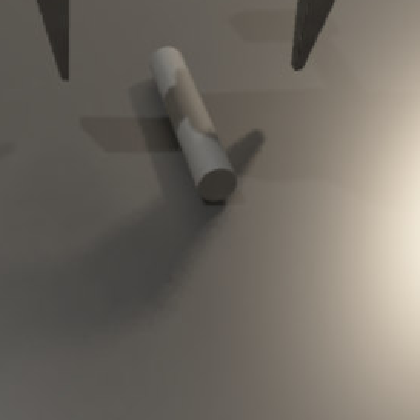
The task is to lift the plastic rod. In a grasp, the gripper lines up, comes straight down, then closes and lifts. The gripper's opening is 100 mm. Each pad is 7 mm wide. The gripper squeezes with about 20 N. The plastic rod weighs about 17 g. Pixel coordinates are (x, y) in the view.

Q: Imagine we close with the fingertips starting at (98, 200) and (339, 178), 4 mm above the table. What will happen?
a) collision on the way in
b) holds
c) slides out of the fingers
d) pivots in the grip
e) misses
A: b
